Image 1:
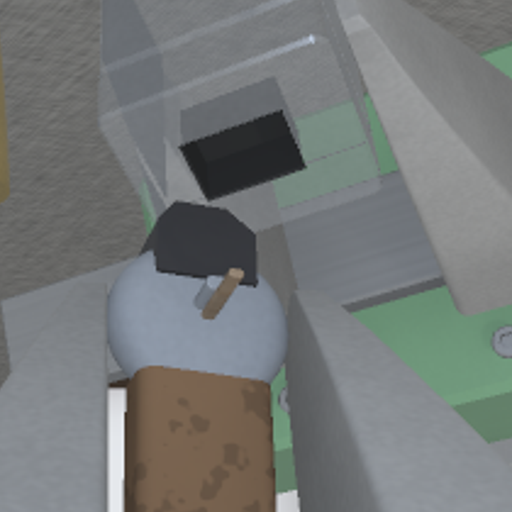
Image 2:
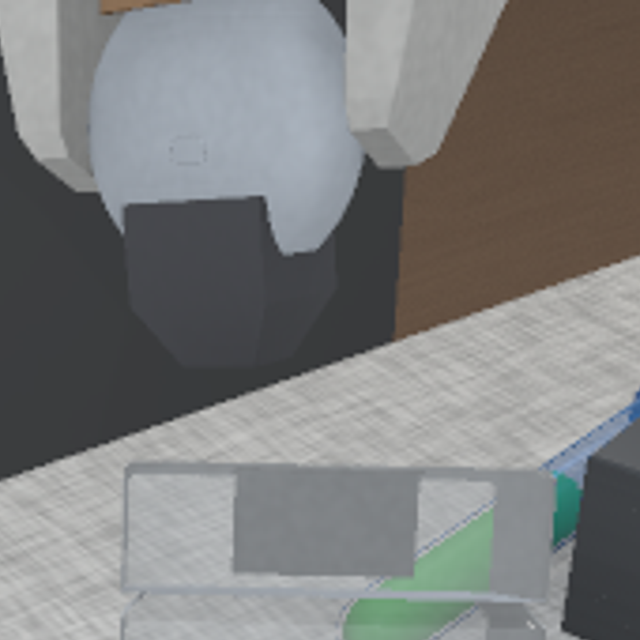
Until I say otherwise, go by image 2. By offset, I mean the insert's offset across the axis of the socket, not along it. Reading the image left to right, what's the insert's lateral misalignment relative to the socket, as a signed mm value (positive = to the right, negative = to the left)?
-5.1 mm

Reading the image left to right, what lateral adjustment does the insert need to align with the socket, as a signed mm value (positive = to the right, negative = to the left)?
+5.1 mm

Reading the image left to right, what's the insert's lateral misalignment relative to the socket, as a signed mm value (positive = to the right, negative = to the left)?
-5.1 mm

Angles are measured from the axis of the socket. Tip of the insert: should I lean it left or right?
Left.

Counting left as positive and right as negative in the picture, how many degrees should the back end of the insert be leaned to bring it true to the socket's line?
-5°

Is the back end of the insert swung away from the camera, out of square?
No

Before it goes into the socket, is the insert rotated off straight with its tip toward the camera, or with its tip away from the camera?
It's rotated with its tip away from the camera.
